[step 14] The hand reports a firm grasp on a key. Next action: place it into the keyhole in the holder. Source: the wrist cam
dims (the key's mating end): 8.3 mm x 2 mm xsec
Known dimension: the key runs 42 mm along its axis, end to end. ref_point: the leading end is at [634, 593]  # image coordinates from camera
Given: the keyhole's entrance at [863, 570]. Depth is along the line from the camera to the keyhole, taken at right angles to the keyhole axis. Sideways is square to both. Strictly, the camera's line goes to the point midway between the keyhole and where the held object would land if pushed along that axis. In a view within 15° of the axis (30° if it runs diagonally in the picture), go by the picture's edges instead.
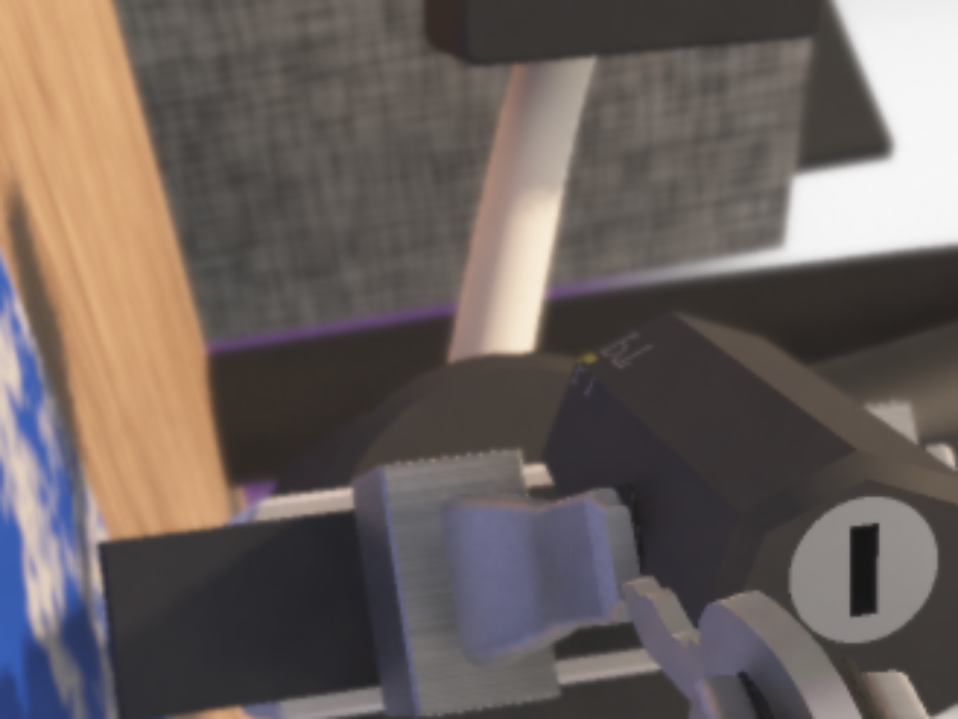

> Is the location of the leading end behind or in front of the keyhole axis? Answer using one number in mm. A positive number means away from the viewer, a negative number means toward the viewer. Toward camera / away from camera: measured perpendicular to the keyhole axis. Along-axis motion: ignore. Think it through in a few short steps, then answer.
Leading end at [634, 593], keyhole at [863, 570]
Gap along the axis ≈ 1.6 mm
Pushed straight in, it lands at [628, 585]
Its miss has a component of 152.2 px toward the viewer
Scale that way ≈ 9.74 px/mm
Offset = 152.2 / 9.74 = 15.6 mm
=> -15.6

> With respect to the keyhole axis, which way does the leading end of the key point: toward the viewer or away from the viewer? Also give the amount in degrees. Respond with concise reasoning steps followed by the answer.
If it were straight, the key would be seen about 31° from end-on
It's seen about 33° from end-on
Its rear end leans 33 - 31 = 2° away from the viewer, so its leading end points toward the viewer
=> Toward, 2°

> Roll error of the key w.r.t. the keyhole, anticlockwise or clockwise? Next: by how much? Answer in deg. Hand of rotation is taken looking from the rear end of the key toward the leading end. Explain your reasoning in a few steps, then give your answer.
Across its leading end, its midline runs from [624, 596] to [645, 589]
Matched to the keyhole, that would run from [623, 594] to [645, 591]
So it's rolled about 10° anticlockwise
=> Anticlockwise, 10°

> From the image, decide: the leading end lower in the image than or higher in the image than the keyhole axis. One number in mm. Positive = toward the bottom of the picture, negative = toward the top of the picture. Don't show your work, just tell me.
15.9
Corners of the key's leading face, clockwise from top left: [621, 584], [643, 577], [648, 601], [626, 608]
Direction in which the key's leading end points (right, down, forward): [-0.19, -0.24, 0.95]
